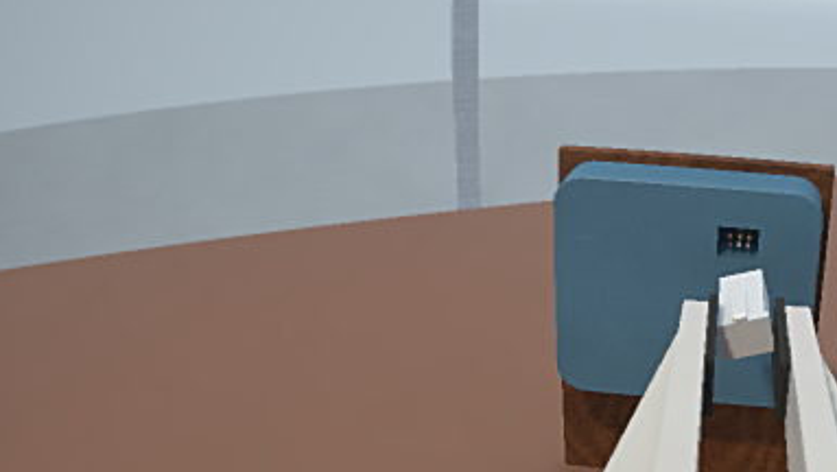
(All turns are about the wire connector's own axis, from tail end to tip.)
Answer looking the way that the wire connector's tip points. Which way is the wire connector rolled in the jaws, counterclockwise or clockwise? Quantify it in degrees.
Counterclockwise, 17°
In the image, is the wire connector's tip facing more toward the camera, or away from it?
Away
